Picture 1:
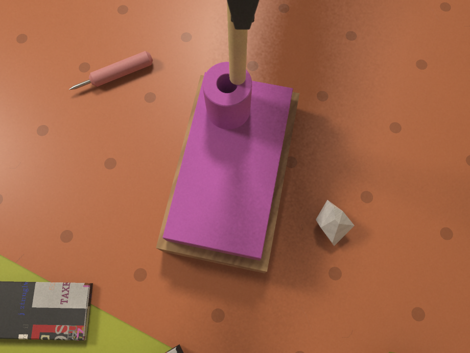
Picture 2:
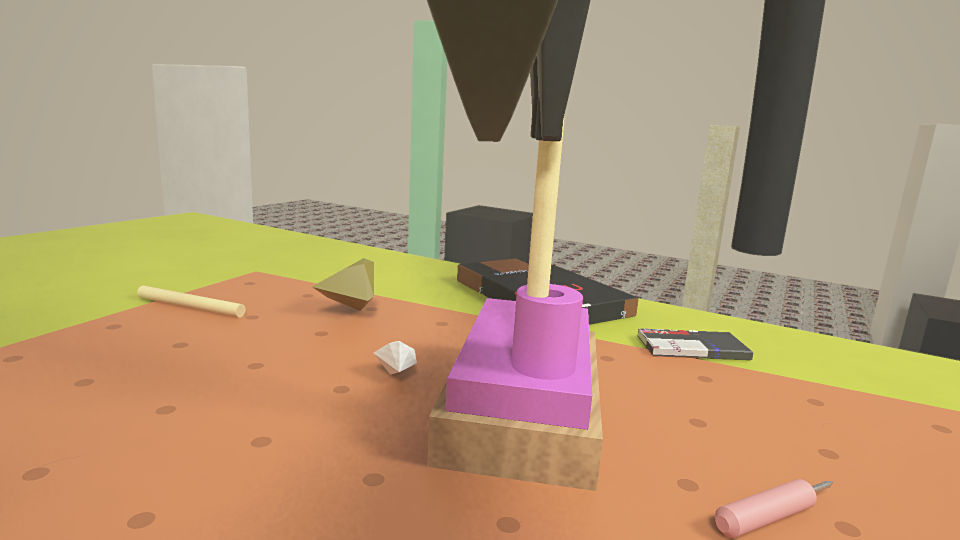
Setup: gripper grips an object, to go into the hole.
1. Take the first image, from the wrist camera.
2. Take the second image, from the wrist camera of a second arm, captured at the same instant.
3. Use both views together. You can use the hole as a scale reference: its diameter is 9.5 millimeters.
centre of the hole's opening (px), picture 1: (227, 83)
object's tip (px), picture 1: (237, 77)
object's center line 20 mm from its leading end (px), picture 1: (237, 52)
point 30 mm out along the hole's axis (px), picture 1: (225, 43)
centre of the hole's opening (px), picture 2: (549, 292)
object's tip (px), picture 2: (537, 294)
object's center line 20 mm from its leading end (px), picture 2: (542, 234)
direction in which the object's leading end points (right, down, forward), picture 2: [-0.06, 0.96, 0.26]
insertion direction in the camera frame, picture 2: [-0.06, 0.96, 0.26]
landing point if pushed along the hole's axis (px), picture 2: (537, 294)
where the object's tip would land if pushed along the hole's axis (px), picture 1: (237, 77)

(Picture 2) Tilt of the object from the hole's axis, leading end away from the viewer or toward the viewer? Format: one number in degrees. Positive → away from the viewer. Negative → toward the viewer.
0

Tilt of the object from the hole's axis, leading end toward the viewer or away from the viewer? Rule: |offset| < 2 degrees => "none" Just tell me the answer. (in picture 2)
none

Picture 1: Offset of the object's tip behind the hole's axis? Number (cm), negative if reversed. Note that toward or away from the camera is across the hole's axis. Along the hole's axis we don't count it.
0.27

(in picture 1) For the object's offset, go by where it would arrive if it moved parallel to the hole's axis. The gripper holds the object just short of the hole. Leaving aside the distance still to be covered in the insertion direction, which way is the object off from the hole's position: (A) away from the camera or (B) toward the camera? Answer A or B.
A
